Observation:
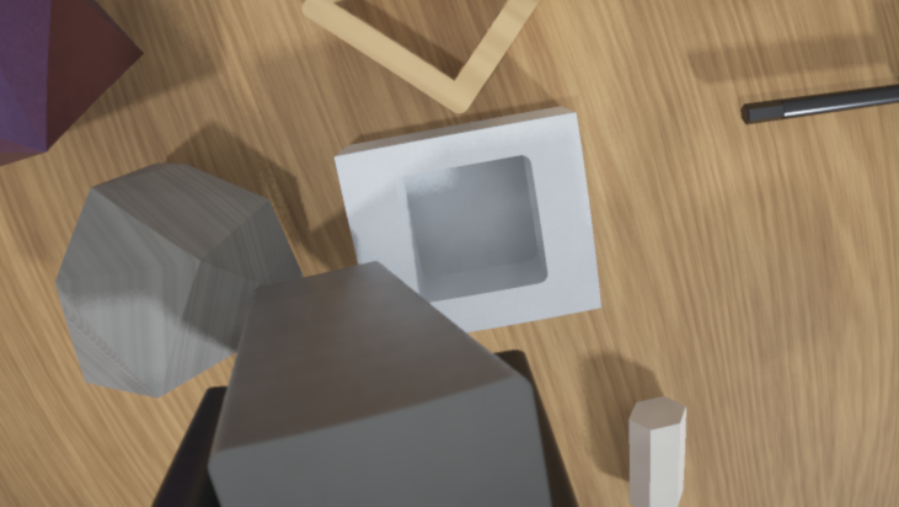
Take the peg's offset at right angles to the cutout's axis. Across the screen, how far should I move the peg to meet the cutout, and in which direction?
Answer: 24 mm to the right
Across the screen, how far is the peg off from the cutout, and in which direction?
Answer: 24 mm to the left
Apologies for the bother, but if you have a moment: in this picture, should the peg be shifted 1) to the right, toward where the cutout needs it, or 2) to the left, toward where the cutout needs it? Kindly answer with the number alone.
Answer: 1
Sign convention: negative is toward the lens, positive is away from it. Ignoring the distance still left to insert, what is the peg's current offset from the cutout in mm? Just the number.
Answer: 26
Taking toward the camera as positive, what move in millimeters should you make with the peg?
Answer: 26 mm
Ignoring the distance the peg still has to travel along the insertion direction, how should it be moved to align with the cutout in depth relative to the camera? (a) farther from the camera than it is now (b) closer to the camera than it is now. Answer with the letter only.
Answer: b
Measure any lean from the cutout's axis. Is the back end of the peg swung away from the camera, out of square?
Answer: No
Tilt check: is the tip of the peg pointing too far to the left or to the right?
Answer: left
